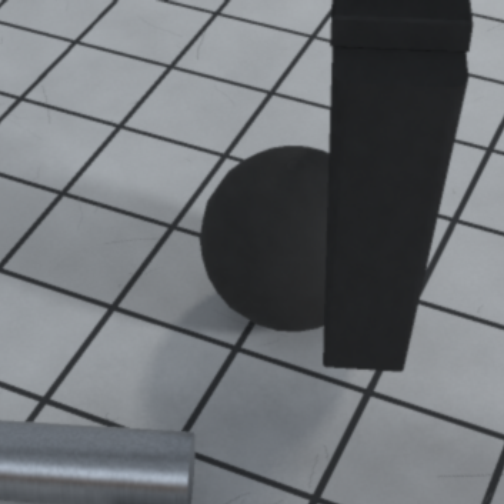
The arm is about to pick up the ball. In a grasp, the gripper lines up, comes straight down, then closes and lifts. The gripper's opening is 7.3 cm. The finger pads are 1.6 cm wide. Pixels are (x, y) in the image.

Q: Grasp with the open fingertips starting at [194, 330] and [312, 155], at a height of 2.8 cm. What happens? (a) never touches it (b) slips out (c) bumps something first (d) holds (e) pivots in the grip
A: d
